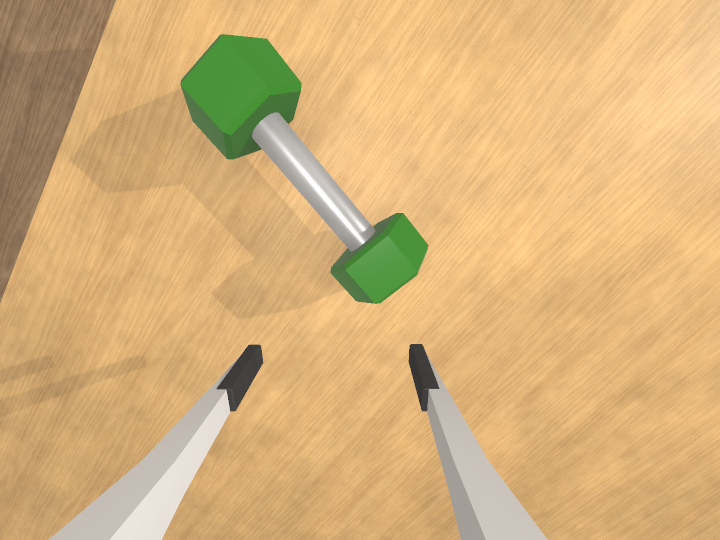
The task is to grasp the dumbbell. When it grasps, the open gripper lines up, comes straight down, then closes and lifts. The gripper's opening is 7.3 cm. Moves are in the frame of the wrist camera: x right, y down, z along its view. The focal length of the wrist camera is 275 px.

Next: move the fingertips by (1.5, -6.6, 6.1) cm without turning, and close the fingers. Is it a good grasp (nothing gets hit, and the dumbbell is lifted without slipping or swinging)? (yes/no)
no
